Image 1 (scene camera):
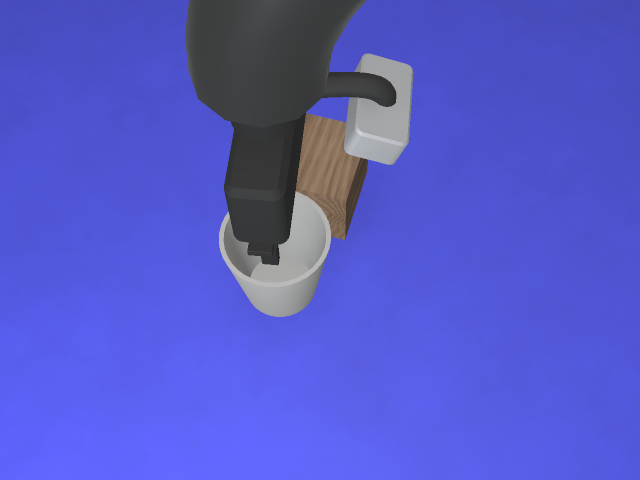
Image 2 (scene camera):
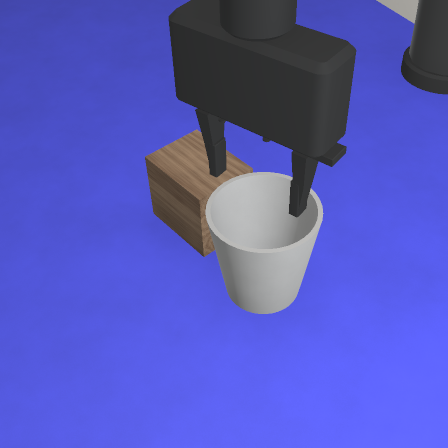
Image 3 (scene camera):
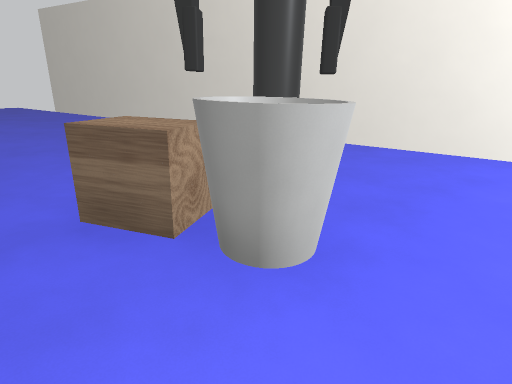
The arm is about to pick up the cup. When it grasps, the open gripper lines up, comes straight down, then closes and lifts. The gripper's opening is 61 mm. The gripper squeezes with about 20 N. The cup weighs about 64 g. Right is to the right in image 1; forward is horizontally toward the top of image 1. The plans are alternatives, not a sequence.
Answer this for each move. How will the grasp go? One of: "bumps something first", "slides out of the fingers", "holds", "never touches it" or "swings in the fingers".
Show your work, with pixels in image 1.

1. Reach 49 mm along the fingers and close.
Open fingertips: (275, 285) and (285, 216)
Their height above the table: 46 mm
Way in: a finger hits the cup at (275, 191).
Answer: bumps something first

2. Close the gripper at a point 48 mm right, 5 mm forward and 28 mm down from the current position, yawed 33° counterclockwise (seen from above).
Open fingertips: (324, 200) and (361, 262)
Their height above the table: 67 mm
Way in: clear.
Between the pads: nothing. They close 5 mm to the side of it.
Answer: never touches it
